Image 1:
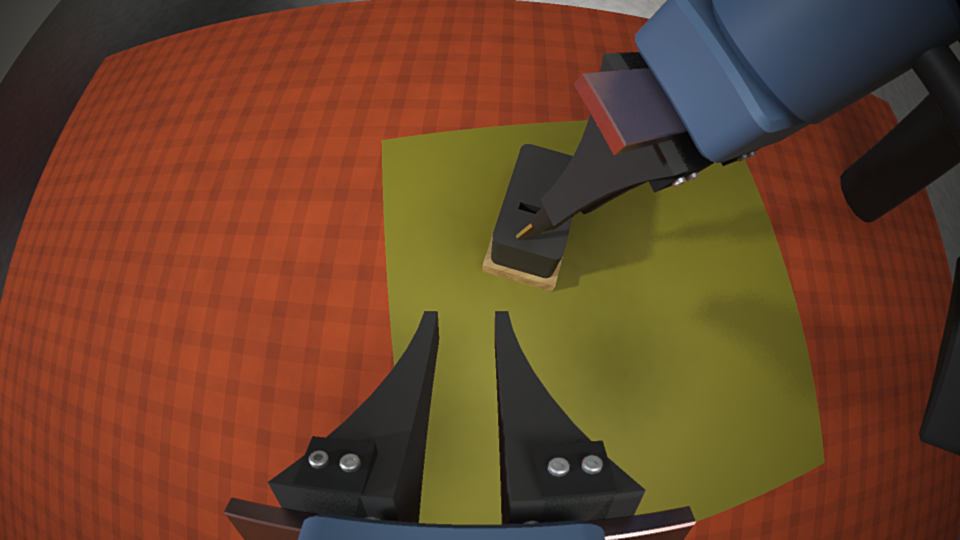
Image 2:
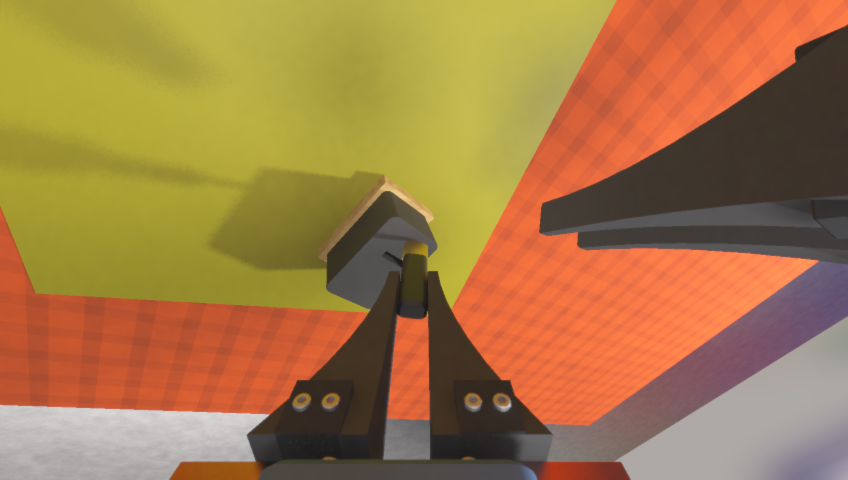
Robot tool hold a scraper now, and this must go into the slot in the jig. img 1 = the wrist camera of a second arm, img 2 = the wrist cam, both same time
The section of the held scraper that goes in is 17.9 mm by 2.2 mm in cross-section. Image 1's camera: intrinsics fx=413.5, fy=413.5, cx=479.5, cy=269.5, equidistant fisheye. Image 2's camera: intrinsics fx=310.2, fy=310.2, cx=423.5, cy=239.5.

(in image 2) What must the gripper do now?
Tilt the scraper's tail end 10 degrees to the right and 15 degrees further from the camera, pivoting on its tip. Twist it 35 degrees clockwise, as seen from its tail end. Move the scraper 20.8 mm to the left and 12.3 mm further from the camera. Then slide it straight in.
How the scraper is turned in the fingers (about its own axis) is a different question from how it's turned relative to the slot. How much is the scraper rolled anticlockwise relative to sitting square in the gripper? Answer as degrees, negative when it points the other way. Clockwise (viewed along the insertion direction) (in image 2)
-8
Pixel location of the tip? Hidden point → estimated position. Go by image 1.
[523, 238]
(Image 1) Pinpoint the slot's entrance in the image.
[533, 209]
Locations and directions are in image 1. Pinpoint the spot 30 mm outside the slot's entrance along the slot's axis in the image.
[539, 188]
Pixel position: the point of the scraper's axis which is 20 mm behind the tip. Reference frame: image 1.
[535, 228]
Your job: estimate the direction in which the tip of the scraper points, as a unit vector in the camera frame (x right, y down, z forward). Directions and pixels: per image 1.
[-0.30, 0.23, 0.92]
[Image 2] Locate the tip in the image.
[416, 241]
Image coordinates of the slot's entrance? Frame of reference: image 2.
[394, 259]
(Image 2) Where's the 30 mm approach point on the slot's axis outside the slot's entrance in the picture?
[400, 285]
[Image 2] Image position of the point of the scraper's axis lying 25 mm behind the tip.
[415, 255]
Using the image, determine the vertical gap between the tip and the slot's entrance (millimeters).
1.1
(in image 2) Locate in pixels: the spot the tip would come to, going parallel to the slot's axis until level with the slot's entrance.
[415, 240]
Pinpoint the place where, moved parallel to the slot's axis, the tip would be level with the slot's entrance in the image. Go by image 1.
[523, 238]
